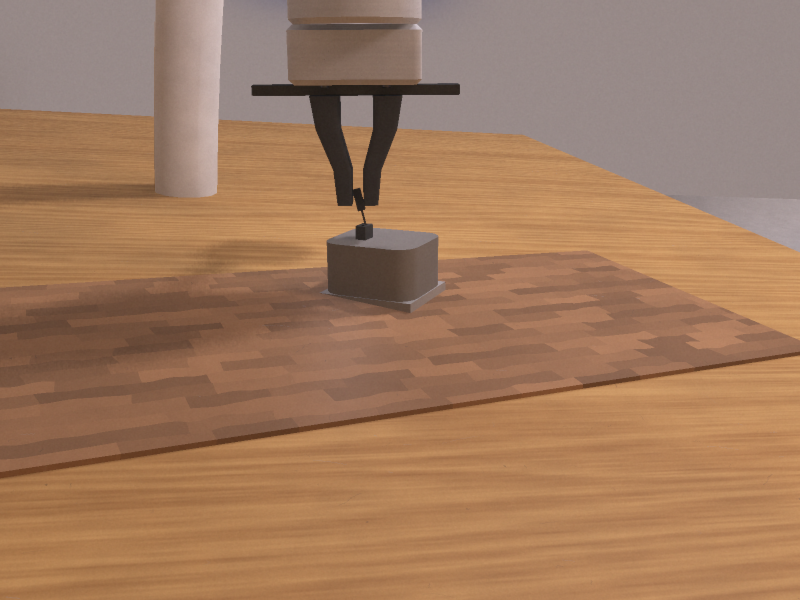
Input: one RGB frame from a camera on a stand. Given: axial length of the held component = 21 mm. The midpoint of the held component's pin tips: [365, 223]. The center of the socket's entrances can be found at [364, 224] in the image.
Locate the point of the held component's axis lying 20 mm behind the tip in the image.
[356, 190]
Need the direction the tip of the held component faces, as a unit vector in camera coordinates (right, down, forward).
[0.25, 0.96, 0.16]
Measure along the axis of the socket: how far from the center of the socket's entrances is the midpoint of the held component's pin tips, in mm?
0.6 mm
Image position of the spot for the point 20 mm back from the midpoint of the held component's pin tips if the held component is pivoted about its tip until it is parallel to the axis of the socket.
[364, 189]
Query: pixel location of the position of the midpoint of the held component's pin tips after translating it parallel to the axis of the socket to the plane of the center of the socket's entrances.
[365, 224]
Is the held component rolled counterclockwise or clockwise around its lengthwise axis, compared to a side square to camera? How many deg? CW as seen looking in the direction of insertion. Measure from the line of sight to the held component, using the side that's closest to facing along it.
Can't tell exactly from this view: probably between 36.0° clockwise and 25.0° counterclockwise. I'd look again from closer, or from another side.
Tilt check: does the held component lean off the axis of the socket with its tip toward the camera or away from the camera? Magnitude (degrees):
Unclear from this view: somewhere between 35.0° toward and 4.0° toward. I'd look again from closer, or from another side.
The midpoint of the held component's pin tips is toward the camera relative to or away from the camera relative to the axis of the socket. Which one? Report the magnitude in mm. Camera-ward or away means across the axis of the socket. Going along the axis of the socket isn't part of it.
Can't tell exactly from this view: somewhere between 6.0 mm toward and 7.0 mm away. I'd look again from closer, or from another side.
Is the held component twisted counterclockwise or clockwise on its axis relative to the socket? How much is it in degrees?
Hard to tell from this view: probably between 7.0° counterclockwise and 67.0° counterclockwise. I'd look again from closer, or from another side.
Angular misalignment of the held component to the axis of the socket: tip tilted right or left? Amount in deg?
right, 13.6°
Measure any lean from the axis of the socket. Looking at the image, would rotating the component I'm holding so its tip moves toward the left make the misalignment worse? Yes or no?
No
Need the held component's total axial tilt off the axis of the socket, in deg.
15.6°
